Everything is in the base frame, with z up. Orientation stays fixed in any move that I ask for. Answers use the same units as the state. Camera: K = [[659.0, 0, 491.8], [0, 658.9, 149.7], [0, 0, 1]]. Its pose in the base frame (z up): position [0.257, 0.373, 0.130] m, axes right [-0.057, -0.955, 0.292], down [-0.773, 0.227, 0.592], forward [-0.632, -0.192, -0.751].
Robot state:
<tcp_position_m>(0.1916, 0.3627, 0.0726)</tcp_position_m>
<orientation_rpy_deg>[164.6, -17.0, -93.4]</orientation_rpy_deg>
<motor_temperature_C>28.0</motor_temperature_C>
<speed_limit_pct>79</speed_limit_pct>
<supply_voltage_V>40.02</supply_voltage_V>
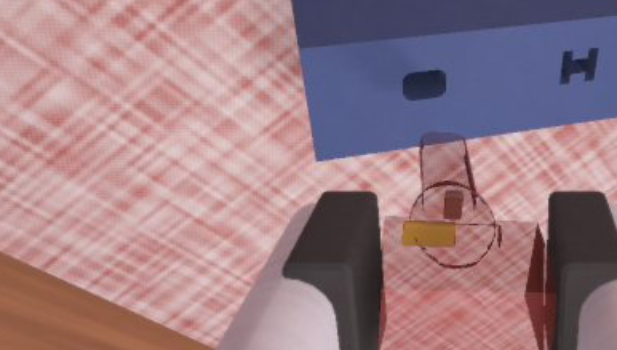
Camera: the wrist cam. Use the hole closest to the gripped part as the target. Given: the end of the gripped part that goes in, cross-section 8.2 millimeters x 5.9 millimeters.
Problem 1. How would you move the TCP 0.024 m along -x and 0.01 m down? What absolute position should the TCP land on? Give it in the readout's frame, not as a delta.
(0.1676, 0.3627, 0.0626)
